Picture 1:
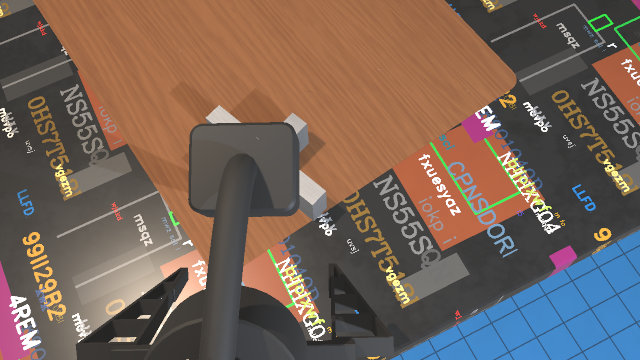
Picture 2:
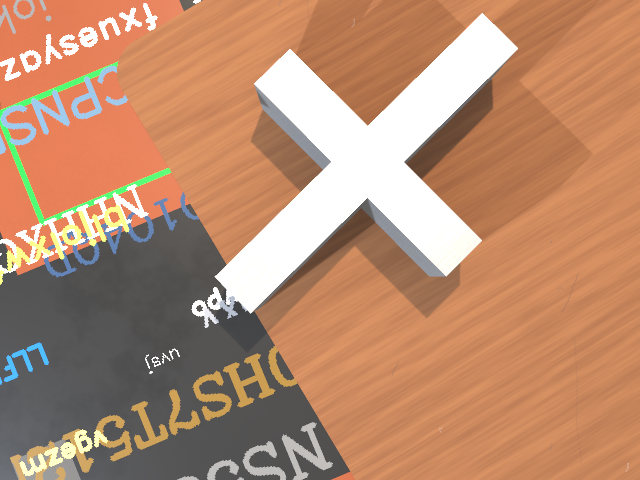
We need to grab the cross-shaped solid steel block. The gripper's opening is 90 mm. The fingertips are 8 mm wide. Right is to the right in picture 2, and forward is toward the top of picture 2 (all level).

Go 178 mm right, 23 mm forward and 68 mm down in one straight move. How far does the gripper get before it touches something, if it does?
About 136 mm
